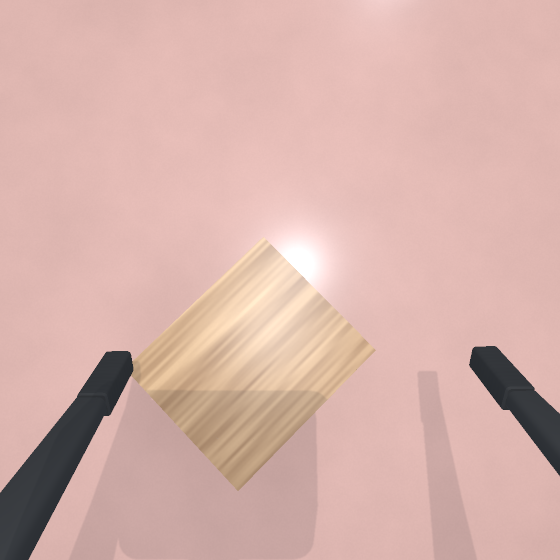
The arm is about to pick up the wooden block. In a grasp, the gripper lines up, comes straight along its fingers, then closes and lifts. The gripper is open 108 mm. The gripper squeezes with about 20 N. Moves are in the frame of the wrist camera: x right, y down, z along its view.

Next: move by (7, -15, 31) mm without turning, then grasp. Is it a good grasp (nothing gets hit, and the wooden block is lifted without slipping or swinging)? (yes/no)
no

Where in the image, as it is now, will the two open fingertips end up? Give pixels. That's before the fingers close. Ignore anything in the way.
(179, 306) and (452, 303)

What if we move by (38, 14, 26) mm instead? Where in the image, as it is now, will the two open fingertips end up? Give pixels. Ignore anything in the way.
(256, 384) and (537, 380)

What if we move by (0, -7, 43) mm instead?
(169, 325) and (423, 322)

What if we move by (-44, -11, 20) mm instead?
(32, 320) and (326, 316)

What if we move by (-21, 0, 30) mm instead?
(105, 345) and (380, 342)

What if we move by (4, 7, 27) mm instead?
(167, 365) and (447, 361)

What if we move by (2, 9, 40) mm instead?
(171, 363) and (430, 360)

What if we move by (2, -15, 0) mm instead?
(138, 313) and (475, 309)
